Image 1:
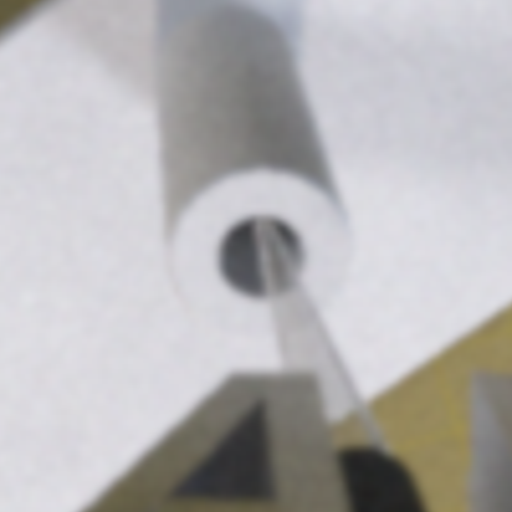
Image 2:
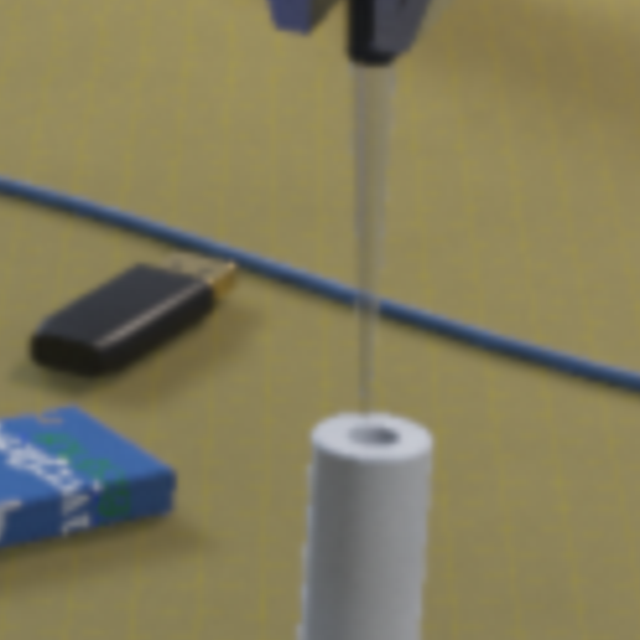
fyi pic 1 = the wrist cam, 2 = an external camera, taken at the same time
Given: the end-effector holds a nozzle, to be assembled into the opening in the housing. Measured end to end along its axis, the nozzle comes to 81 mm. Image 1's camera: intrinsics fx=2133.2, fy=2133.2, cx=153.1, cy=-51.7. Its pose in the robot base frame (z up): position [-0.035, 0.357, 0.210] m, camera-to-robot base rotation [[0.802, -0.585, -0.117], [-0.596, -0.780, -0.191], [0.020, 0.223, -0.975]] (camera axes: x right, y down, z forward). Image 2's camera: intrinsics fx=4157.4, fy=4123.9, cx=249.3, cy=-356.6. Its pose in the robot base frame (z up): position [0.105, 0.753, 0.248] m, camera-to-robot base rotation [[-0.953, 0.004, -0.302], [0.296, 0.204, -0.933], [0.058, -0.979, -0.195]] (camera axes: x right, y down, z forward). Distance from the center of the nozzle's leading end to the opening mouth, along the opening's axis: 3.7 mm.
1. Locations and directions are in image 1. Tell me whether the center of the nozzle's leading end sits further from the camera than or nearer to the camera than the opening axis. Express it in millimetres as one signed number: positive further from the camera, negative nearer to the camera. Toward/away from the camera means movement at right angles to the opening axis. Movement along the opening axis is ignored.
-4.2
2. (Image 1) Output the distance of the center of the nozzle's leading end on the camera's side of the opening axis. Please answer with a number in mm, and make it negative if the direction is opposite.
4.2
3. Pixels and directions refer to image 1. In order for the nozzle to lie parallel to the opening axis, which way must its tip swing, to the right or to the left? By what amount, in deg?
2.5 degrees right
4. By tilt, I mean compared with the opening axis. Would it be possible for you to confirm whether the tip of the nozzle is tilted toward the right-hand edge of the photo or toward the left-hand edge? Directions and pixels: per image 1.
It is tilted toward the left-hand edge.
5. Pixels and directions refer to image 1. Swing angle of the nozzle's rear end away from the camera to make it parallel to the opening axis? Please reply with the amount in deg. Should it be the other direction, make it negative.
0.9
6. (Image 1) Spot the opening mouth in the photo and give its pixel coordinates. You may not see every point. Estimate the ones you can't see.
(261,257)
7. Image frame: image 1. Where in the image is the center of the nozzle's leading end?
(262,221)
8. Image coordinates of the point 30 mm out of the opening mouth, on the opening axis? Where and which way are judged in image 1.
(294,428)
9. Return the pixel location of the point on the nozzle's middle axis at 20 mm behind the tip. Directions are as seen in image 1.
(296,320)
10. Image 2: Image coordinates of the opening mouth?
(372,435)
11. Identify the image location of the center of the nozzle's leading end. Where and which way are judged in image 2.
(365,419)
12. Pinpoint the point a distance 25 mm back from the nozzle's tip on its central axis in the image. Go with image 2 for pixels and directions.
(369,225)
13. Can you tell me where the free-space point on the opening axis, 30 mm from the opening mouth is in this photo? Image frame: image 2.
(388,204)
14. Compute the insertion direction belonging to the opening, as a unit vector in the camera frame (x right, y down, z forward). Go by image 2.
[-0.06, 0.98, 0.20]
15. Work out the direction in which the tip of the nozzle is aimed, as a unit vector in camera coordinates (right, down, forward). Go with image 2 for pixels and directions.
[-0.01, 0.98, 0.20]
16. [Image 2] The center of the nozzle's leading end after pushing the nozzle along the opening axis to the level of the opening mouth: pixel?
(363,448)
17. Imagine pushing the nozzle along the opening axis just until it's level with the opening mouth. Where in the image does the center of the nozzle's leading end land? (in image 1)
(259,205)
